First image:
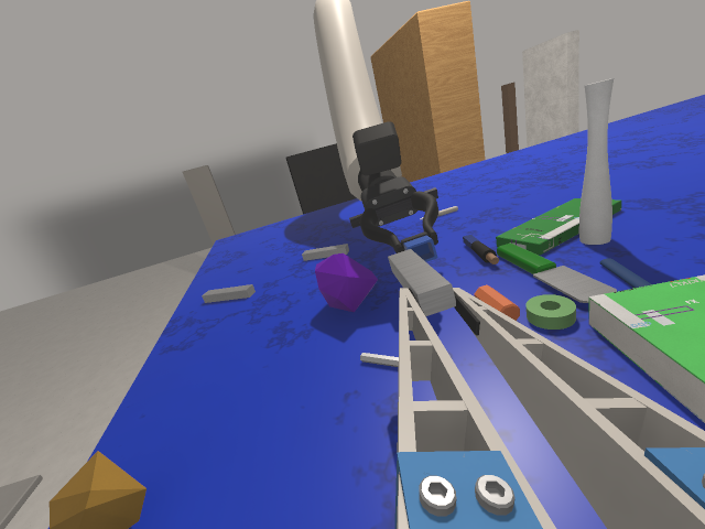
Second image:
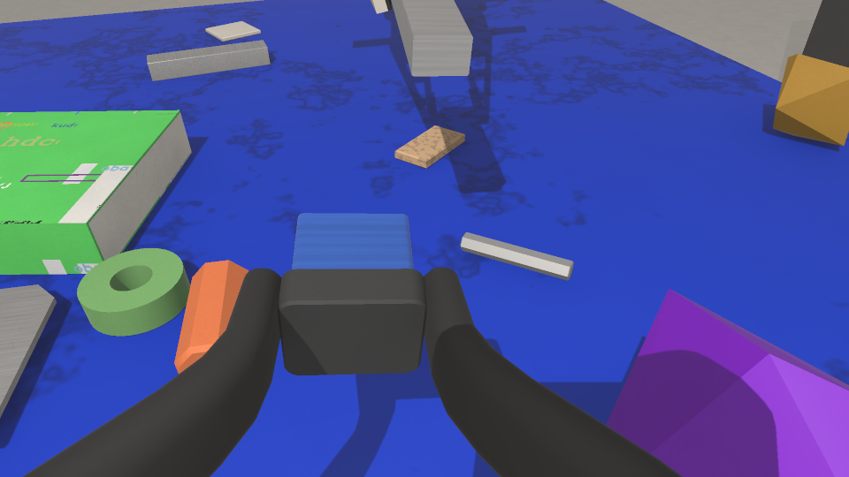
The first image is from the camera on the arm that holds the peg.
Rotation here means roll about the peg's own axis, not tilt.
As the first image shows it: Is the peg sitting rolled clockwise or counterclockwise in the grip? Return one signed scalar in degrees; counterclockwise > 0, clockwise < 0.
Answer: 17.4
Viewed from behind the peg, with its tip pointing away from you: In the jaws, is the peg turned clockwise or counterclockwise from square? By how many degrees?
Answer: 17.4° counterclockwise
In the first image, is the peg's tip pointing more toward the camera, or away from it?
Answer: Away
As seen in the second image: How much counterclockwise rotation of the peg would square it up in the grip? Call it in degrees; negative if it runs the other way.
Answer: 17.4
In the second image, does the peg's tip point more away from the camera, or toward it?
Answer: Toward
